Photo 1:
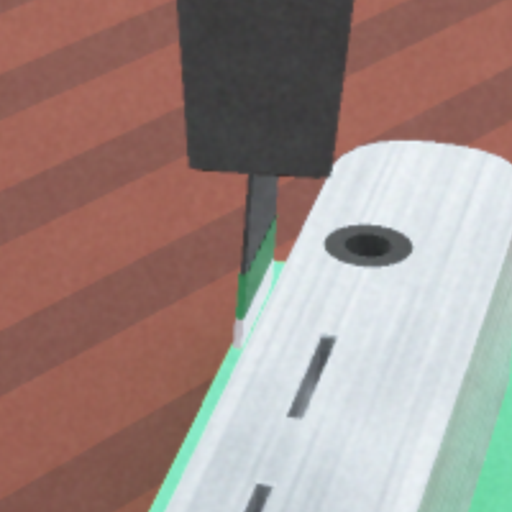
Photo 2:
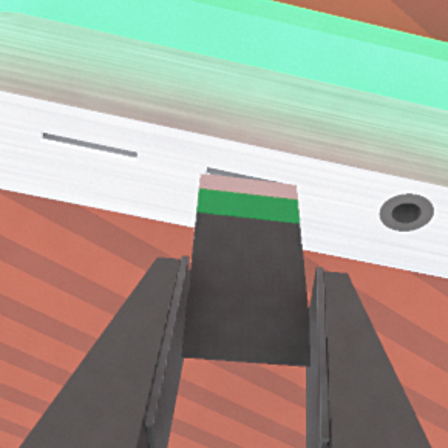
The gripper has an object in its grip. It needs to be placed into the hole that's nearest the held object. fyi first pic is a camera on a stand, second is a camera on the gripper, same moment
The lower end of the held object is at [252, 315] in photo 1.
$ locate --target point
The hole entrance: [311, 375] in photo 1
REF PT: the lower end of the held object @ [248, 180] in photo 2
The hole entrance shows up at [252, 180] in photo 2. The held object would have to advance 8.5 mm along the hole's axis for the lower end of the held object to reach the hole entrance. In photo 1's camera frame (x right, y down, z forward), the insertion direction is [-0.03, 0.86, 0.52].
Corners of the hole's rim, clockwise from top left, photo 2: [207, 167], [298, 186], [295, 193], [205, 174]
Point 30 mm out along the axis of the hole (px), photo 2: [239, 296]
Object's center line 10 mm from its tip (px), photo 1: [258, 243]
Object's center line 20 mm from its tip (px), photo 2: [248, 264]
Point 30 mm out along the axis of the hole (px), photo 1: [321, 164]

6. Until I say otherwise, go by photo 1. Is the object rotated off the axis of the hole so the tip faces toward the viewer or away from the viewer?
Toward
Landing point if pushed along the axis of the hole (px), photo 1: [250, 373]
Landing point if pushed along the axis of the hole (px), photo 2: [251, 153]

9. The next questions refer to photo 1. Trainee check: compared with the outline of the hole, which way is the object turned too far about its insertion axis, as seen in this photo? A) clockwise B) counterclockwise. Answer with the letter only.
B

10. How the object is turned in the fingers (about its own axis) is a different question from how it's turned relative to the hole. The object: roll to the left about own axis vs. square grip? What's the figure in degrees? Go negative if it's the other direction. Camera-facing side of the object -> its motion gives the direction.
8
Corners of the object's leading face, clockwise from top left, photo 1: [263, 283], [271, 285], [241, 349], [233, 348]
